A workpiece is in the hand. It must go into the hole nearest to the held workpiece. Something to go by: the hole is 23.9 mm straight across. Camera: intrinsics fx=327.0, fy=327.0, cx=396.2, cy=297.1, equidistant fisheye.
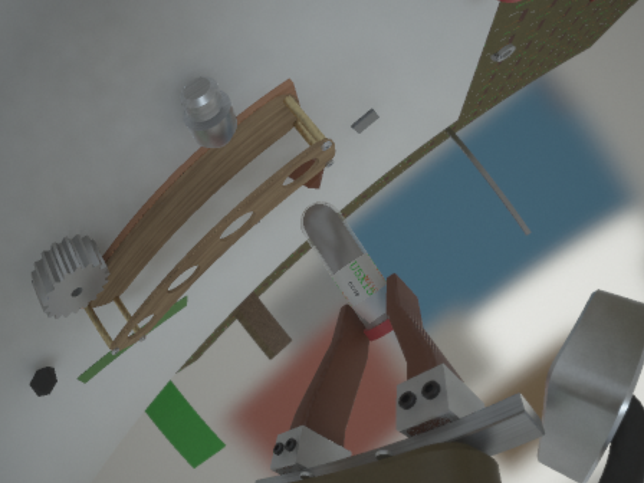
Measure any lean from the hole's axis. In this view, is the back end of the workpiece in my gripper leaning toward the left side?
Yes

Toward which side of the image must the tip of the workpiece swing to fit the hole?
Left

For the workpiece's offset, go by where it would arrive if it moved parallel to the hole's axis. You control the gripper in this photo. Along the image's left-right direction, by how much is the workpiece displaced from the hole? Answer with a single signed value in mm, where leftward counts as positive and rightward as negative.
+7 mm

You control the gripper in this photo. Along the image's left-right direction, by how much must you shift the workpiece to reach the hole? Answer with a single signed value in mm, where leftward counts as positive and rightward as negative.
-7 mm

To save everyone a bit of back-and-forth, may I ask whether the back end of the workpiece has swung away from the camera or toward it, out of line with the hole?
Toward

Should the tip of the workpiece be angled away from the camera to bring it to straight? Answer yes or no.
no

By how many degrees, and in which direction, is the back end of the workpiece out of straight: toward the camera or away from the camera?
4.6°, toward the camera
